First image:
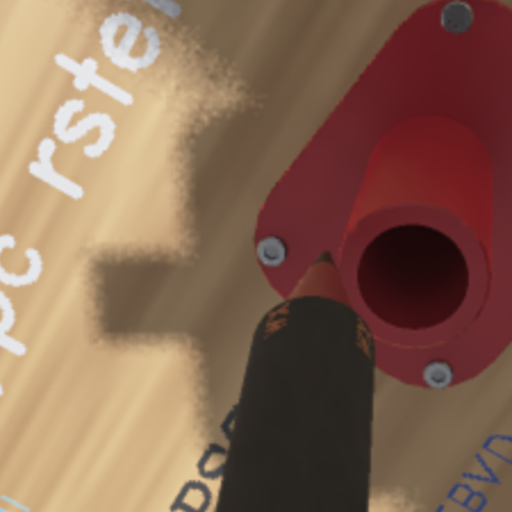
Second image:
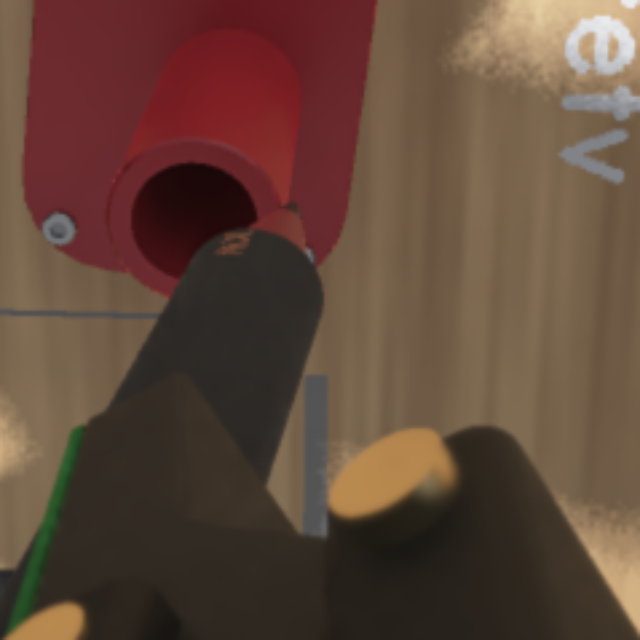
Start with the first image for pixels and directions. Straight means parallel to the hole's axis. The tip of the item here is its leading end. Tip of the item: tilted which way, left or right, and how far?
5° to the left
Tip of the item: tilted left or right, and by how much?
Left by 5°
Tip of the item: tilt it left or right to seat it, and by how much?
Right by 5°
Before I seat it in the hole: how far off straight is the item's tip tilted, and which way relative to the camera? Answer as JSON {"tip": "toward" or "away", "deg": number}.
{"tip": "toward", "deg": 4}
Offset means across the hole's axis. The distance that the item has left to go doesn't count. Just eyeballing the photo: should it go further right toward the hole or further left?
It should go further right.
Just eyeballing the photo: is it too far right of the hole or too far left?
It's too far left.
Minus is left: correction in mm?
10.3 mm
